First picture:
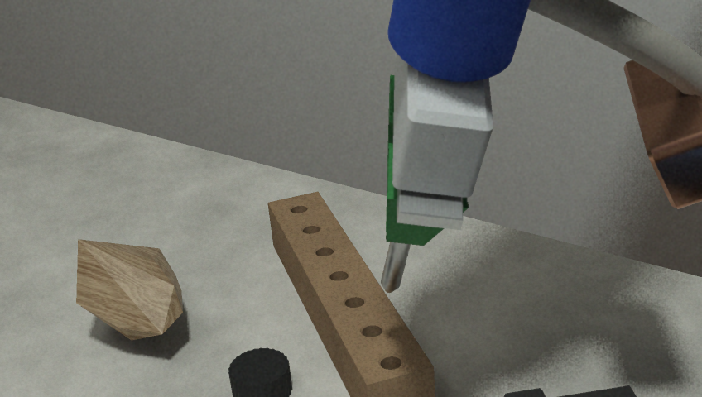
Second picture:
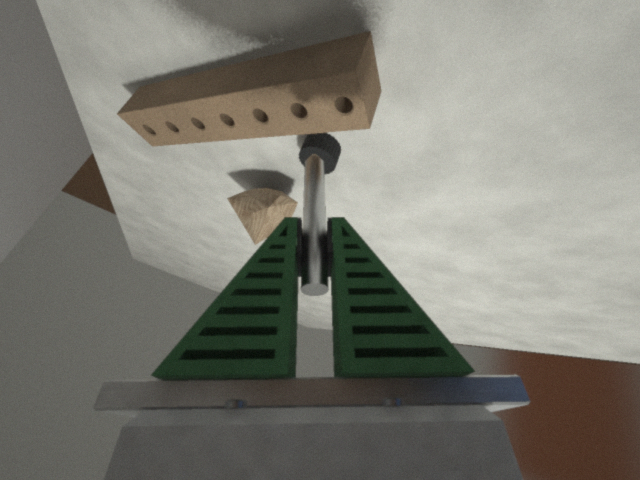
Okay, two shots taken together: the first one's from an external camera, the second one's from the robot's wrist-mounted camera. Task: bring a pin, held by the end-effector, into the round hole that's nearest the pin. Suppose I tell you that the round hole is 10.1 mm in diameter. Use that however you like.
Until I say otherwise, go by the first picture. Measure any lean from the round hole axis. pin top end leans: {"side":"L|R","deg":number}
{"side":"R","deg":11}
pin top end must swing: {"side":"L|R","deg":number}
{"side":"L","deg":11}
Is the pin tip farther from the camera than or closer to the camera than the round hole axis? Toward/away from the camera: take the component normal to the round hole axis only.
farther
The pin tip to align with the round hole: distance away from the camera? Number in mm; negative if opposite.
-4
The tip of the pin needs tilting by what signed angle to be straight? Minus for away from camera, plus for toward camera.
+18°
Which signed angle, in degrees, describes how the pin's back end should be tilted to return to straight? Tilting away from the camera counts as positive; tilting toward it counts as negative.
+18°
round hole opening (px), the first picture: (390, 361)
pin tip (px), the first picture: (388, 289)
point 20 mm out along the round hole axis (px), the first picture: (388, 327)
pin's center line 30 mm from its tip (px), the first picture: (399, 247)
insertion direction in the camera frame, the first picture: [0.08, 0.88, 0.47]
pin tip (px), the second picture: (314, 157)
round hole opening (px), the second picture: (343, 106)
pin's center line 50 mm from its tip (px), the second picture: (314, 243)
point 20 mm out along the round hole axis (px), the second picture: (332, 133)
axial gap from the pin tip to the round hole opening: 38 mm
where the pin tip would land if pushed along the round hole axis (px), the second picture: (336, 102)
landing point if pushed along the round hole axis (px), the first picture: (393, 356)
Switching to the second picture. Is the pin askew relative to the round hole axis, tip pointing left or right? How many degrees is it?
left, 14°
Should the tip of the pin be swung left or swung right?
It should be swung right.
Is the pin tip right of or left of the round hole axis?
left
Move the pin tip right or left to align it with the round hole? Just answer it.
right
